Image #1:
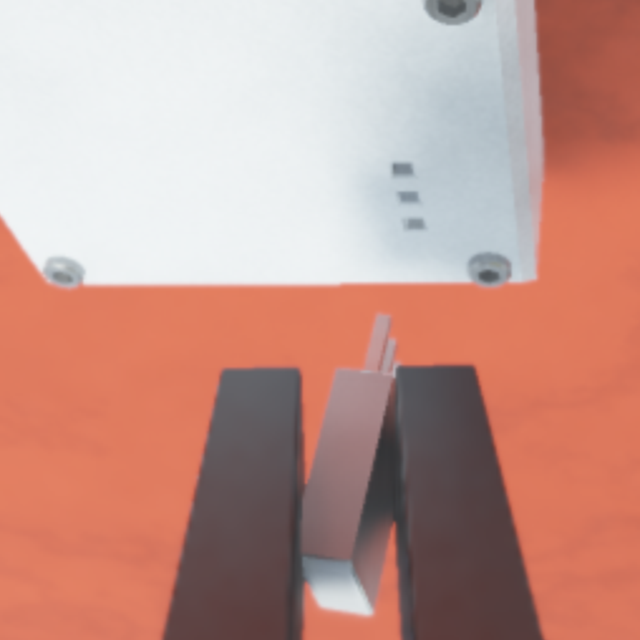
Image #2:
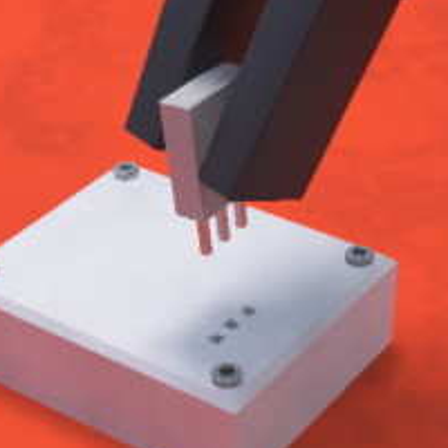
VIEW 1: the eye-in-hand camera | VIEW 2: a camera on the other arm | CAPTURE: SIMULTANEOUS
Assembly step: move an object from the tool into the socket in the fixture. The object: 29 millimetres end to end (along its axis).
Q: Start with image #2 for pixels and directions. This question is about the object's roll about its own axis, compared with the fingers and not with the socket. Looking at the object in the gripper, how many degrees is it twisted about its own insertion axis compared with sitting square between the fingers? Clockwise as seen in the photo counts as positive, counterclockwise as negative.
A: -9°
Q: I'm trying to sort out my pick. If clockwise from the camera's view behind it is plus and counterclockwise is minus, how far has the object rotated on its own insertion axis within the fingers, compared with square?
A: -9°
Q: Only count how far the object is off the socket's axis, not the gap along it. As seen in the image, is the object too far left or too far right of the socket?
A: Too far left
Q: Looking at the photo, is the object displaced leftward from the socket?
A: Yes
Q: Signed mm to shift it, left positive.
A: -1.1 mm
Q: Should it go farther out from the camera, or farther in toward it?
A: Farther out from the camera, 0.9 mm.
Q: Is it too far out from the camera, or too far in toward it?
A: Too far in toward the camera, 0.9 mm.
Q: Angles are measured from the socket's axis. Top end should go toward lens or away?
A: toward
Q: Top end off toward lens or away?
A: away
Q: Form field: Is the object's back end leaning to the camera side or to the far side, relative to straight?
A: The back end leans 3° to the far side.
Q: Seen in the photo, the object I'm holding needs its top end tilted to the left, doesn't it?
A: No
